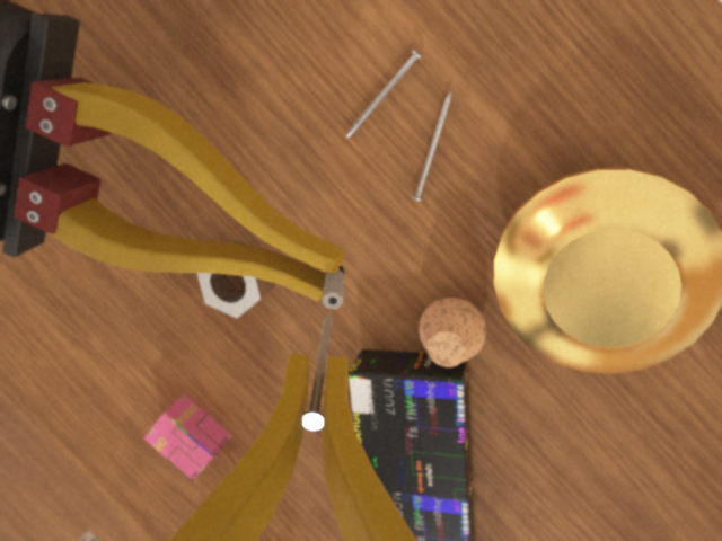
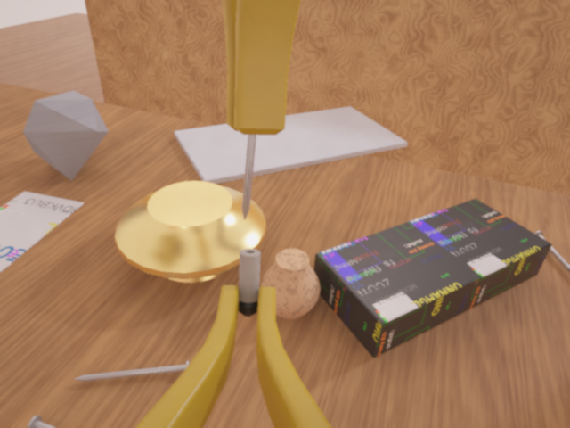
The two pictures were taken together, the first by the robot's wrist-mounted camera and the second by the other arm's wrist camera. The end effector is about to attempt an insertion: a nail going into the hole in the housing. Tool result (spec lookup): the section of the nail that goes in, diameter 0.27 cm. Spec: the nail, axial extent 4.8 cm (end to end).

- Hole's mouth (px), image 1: (332, 300)
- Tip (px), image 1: (328, 312)
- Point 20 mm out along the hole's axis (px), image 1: (330, 333)
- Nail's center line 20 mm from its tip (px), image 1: (323, 350)
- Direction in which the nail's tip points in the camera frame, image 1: [0.03, -0.48, 0.88]
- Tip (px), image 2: (244, 220)
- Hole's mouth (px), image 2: (250, 251)
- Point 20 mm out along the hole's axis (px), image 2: (252, 195)
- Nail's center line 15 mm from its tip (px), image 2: (248, 176)
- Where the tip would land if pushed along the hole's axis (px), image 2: (243, 253)
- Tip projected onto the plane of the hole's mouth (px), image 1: (330, 294)
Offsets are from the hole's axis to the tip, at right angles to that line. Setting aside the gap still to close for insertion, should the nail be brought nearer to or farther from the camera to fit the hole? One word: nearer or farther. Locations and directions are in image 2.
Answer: farther
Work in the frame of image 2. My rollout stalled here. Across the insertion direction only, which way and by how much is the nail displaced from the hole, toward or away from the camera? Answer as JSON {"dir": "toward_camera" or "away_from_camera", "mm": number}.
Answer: {"dir": "toward_camera", "mm": 1.5}
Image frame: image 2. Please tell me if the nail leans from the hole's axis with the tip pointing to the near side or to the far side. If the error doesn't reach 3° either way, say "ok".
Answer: ok
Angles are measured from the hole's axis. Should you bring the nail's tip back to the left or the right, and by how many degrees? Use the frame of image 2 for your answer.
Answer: The right, 3°
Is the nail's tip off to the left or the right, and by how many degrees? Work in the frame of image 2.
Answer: The left, 3°
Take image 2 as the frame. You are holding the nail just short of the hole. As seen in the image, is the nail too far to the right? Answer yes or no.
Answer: No
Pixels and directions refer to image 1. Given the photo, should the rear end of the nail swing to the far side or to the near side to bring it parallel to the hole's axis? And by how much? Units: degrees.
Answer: 3° to the near side
